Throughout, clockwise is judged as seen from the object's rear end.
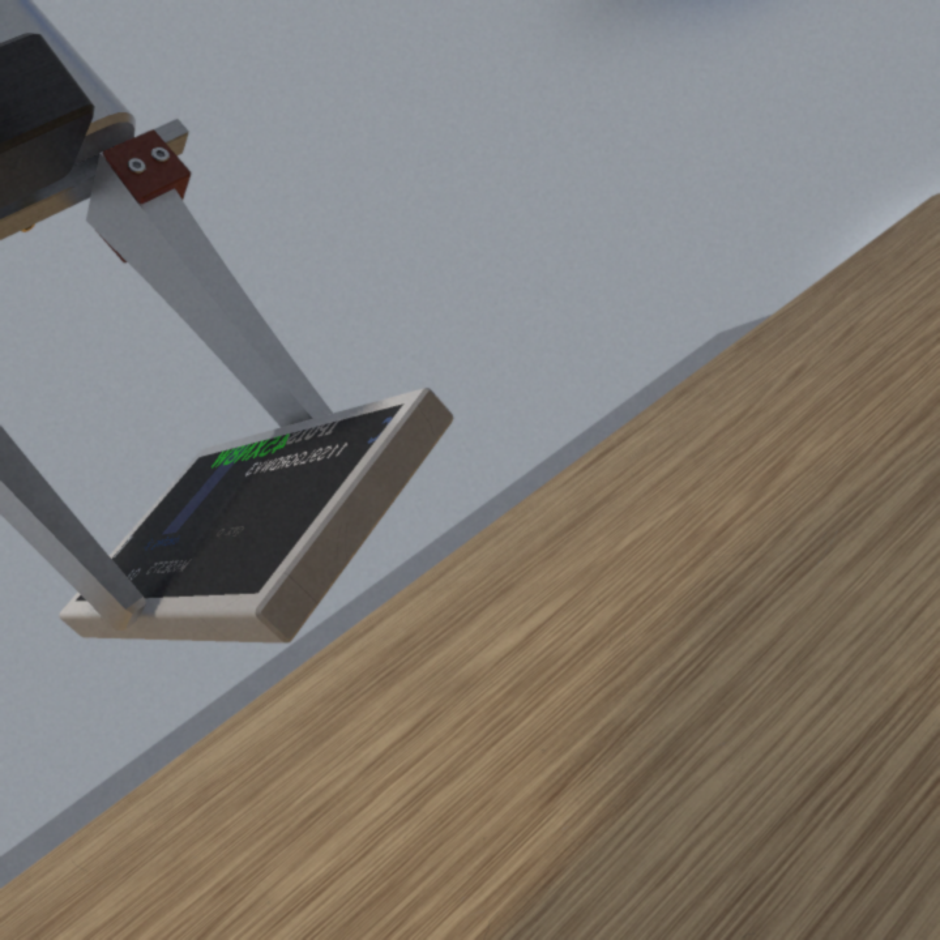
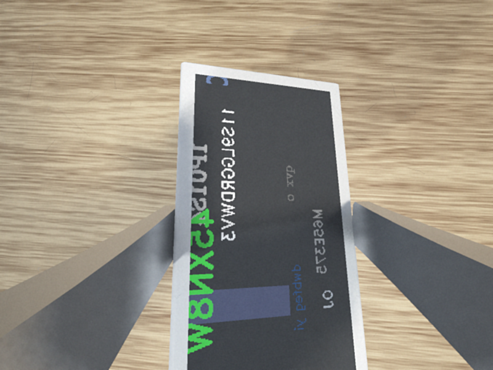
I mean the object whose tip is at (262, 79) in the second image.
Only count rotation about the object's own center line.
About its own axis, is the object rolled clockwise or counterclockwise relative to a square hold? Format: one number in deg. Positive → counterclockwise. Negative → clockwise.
-15
